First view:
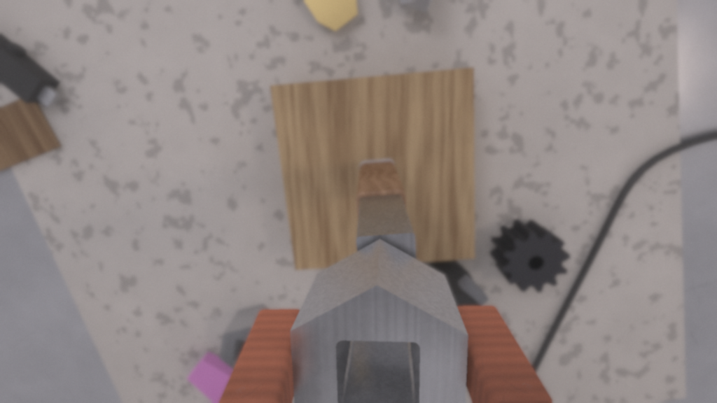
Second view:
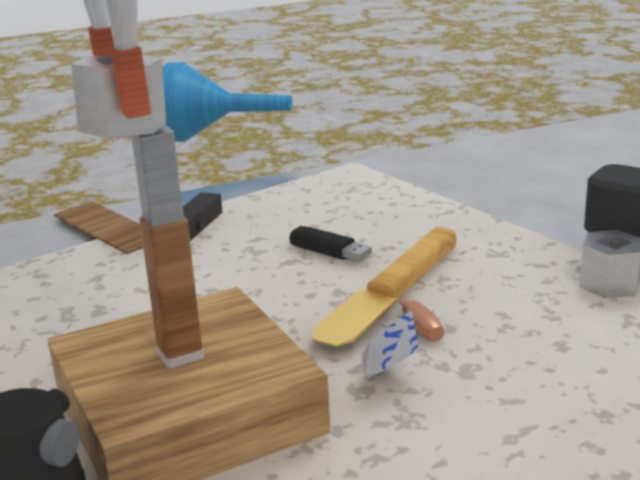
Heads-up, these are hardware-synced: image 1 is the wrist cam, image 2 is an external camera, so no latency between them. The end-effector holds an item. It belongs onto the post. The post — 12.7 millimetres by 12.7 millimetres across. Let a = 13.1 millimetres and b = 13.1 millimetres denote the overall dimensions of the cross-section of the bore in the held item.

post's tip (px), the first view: (387, 262)
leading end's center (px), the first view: (380, 307)
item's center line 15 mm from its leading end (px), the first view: (379, 346)
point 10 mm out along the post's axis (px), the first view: (389, 283)
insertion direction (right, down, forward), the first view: [0.03, -0.26, 0.97]
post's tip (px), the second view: (151, 130)
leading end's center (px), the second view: (122, 127)
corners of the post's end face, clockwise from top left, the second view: (129, 129), (162, 122), (174, 131), (140, 137)
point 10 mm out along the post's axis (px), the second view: (148, 103)
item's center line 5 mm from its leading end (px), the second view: (121, 114)
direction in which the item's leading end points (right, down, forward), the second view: [0.00, 0.94, 0.35]
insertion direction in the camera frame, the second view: [0.05, 0.91, 0.41]
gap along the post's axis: 2.2 mm
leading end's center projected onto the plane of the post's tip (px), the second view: (123, 133)
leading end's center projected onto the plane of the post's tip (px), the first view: (380, 302)

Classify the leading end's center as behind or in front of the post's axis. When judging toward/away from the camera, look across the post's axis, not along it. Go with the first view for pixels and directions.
behind

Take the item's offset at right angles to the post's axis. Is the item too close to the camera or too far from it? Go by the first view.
Too far

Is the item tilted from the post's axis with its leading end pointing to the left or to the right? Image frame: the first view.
right

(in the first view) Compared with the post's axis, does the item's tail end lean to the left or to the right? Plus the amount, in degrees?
left, 2 degrees

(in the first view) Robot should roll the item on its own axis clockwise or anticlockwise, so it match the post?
anticlockwise

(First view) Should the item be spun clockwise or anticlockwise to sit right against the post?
anticlockwise

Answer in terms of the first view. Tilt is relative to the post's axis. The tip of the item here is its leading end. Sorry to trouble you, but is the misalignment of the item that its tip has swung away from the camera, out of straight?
Yes
